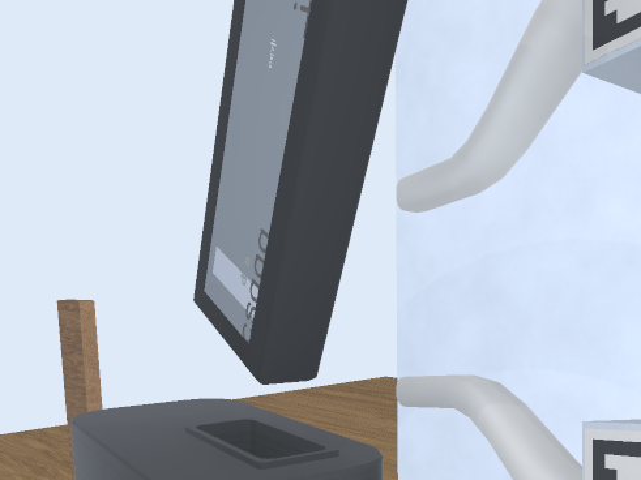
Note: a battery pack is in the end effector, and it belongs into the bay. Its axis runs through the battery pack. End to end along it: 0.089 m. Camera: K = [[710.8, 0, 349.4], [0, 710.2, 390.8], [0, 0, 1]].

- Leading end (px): (250, 340)
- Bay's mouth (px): (256, 436)
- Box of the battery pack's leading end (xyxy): [197, 304, 310, 385]
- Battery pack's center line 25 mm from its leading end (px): (276, 201)
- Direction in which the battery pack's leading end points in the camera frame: [-0.23, 0.85, 0.48]
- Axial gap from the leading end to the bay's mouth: 17.2 mm
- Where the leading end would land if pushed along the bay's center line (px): (254, 436)
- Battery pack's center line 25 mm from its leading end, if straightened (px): (244, 192)
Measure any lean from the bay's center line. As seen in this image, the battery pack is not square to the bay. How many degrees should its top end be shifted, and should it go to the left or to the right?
11 degrees, to the left
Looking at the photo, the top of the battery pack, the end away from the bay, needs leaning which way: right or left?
left
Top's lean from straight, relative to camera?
22° toward the camera.
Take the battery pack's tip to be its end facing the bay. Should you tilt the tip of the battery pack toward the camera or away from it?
toward
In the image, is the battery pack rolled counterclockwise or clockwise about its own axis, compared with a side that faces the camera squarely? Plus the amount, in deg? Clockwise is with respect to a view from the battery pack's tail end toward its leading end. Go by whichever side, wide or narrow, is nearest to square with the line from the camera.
Counterclockwise, 29°
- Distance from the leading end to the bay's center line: 0.3 mm
